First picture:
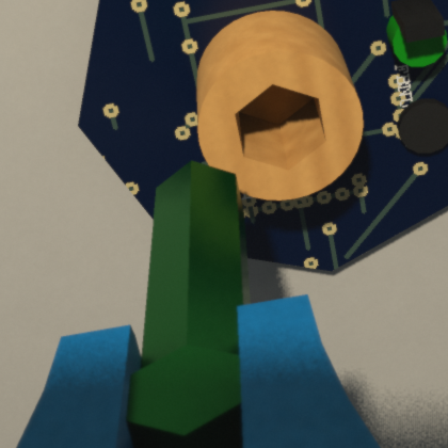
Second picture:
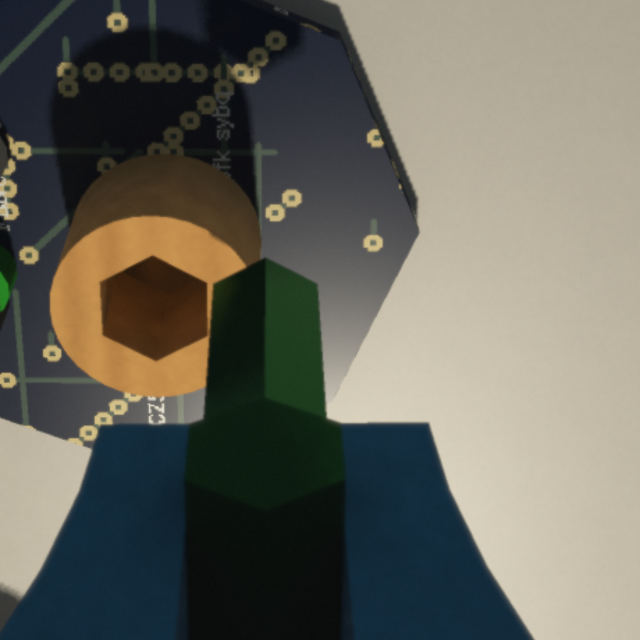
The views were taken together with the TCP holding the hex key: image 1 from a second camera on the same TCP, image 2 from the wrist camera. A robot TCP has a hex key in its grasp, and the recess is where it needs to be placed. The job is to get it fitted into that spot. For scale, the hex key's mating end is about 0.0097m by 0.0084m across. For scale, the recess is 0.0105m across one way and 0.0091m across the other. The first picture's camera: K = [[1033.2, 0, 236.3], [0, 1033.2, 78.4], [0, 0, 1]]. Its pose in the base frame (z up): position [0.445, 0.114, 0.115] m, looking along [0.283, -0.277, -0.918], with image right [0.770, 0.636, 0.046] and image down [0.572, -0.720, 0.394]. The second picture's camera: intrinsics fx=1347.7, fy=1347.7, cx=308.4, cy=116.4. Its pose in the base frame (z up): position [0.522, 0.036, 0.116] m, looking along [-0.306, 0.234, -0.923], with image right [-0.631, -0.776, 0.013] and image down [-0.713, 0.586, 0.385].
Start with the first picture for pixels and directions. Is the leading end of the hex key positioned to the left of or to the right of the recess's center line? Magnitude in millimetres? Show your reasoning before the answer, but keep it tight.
Tip at (200,198), recess at (280,128)
Gap along the axis ≈ 5.5 mm
Pushed straight in, it lands at (199,173)
Its miss has a component of 85.2 px to the left
Scale that way ≈ 9.2 px/mm
Offset = 85.2 / 9.2 = 9.3 mm
Answer: left, 9.3 mm

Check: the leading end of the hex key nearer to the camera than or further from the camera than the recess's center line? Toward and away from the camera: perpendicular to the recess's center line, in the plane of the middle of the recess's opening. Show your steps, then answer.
The first picture: tip at (200,198), recess at (280,128)
The second picture: tip at (265,306), recess at (154,309)
Let g be the gap along the axis, d the offset away from the first picture's camera, and s the offset to the right in the first picture
s ≈ -9.3 mm
In the first picture it looks 5.6 mm out along the axis: 0.44 g + 0.89 d + 0.08 s = 5.6
In the second picture it looks -1.7 mm out along the axis: 0.52 g - 0.85 d + 0.08 s = -1.7
Solving: g = 5.4 mm, d = 4.4 mm
Answer: further

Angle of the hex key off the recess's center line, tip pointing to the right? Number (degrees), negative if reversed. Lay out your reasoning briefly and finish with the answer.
Tip at (200,198)
30 mm back along its center line: (199,389)
If it were straight, that would be at (205,390)
The difference has a component of 6.4 px to the left
At about 12.82 px/mm, that's 6.4 / 12.82 = 0.5 mm
Its rear end leans asin(0.5 / 30) = 1° that way, so its tip points to the right
Answer: 1

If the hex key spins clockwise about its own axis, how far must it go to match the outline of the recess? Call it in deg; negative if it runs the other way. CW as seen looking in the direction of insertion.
0
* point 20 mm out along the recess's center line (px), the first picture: (299,225)
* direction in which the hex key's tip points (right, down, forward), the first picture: [-0.03, -0.39, 0.92]
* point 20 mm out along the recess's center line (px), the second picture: (128,452)
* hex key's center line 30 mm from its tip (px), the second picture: (264,563)
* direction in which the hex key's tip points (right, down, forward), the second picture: [-0.03, -0.39, 0.92]
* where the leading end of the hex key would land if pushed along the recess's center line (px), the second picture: (266,272)
